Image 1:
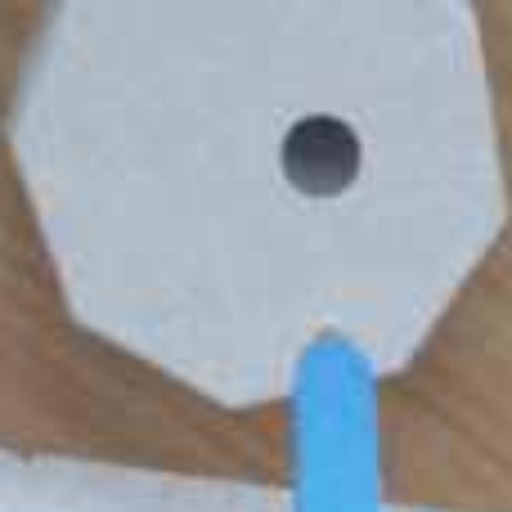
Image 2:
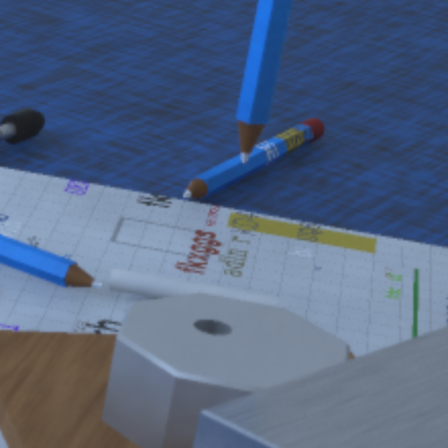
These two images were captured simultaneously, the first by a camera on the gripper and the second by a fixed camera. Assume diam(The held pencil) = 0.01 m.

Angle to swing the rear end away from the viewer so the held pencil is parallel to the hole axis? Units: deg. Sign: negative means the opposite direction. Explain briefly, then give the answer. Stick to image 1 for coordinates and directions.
If it were straight, the held pencil would be seen about 26° from end-on
It's seen about 26° from end-on
Its rear end leans 26 - 26 = 0°
=> 0
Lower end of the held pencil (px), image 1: (329, 323)
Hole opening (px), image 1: (321, 157)
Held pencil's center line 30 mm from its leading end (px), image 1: (334, 447)
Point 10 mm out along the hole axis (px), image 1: (322, 186)
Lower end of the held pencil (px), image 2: (243, 162)
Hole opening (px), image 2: (213, 327)
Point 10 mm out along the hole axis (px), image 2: (219, 296)
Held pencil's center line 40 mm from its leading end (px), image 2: (270, 26)
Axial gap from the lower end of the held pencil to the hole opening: 51.9 mm
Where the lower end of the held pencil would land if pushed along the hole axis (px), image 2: (210, 327)
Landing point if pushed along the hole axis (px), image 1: (322, 151)
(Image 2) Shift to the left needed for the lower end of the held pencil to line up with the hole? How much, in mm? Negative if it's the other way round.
-0.8
